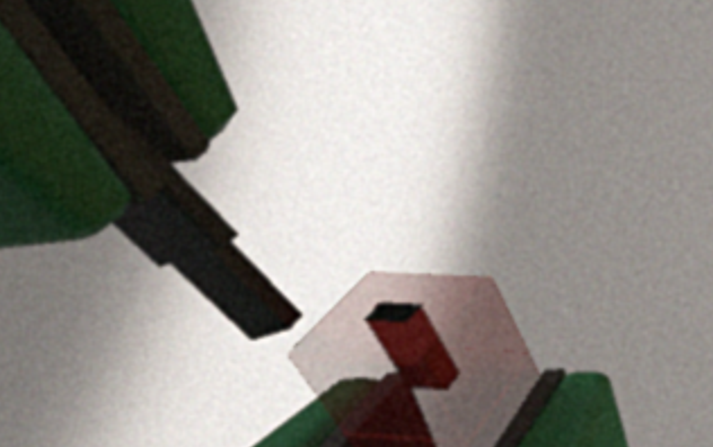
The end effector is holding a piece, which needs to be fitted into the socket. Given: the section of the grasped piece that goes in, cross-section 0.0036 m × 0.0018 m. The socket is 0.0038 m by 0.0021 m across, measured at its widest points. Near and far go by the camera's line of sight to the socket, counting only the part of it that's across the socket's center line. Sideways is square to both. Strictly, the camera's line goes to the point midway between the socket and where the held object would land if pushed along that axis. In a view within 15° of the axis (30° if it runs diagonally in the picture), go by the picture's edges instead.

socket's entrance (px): (393, 312)
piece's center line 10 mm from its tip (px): (181, 232)
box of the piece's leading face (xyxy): [251, 314, 305, 342]
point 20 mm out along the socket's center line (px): (268, 102)

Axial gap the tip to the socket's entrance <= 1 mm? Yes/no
yes
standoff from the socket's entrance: 1 mm
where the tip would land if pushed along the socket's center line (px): (282, 333)
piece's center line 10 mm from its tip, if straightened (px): (209, 231)
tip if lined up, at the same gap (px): (390, 306)

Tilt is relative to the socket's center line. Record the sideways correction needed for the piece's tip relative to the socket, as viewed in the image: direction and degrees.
Left, 8.4°

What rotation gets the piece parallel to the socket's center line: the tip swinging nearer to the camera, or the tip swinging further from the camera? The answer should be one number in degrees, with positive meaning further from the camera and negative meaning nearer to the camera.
+11.9

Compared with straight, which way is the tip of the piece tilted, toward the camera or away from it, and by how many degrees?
Toward the camera, 11.9°

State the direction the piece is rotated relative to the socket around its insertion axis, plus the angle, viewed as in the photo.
counterclockwise, 10.7°

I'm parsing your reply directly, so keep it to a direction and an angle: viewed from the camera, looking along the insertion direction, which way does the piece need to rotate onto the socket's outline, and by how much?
clockwise 10.7°

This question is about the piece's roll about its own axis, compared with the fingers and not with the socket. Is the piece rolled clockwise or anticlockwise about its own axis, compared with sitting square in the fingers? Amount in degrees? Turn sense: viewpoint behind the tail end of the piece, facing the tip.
anticlockwise, 0.3°

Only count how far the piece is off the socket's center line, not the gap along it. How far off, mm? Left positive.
7 mm

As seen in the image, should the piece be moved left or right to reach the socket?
Right
